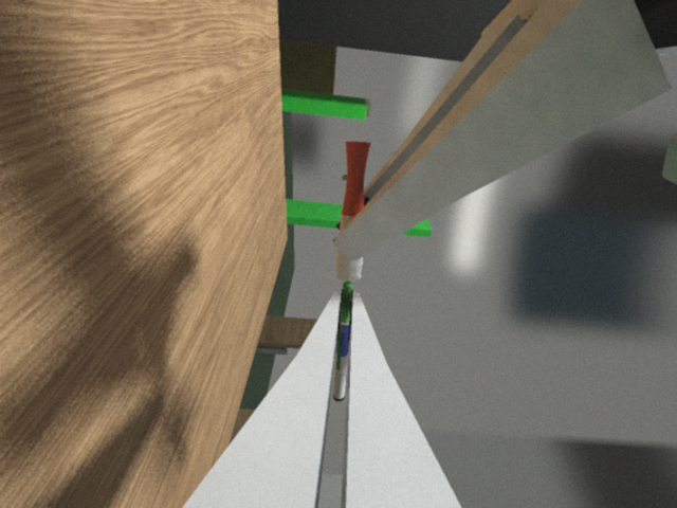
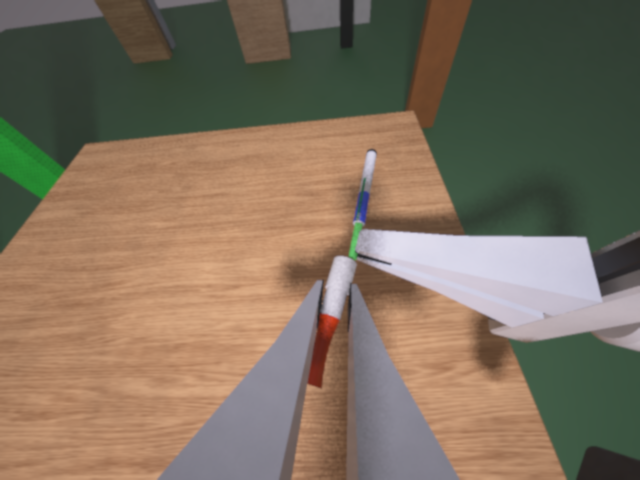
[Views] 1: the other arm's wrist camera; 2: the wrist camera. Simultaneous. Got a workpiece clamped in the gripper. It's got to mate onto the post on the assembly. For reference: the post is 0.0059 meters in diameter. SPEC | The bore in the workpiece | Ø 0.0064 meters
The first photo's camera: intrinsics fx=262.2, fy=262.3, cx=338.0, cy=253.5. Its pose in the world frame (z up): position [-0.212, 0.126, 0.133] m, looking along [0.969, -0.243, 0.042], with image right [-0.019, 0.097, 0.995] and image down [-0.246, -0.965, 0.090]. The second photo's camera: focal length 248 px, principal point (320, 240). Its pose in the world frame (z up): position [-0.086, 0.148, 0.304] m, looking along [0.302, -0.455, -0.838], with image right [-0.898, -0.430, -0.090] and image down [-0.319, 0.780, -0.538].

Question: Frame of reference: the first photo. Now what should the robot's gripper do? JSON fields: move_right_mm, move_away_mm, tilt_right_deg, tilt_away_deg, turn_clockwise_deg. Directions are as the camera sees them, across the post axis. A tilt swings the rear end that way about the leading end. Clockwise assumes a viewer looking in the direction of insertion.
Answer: {"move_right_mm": 0.2, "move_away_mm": -4.5, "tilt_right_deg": 0, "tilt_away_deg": -4, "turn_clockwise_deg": 0}
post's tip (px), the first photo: (347, 283)
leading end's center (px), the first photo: (348, 275)
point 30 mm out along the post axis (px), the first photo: (351, 239)
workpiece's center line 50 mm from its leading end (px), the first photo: (354, 196)
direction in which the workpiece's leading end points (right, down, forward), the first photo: [-0.05, 0.93, 0.38]
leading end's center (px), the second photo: (345, 261)
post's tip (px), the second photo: (352, 258)
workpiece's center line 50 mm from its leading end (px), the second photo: (324, 333)
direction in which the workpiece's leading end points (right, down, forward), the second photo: [0.30, -0.84, 0.45]
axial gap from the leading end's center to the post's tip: 3 mm
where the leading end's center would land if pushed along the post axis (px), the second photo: (346, 257)
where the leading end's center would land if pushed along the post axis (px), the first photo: (347, 279)
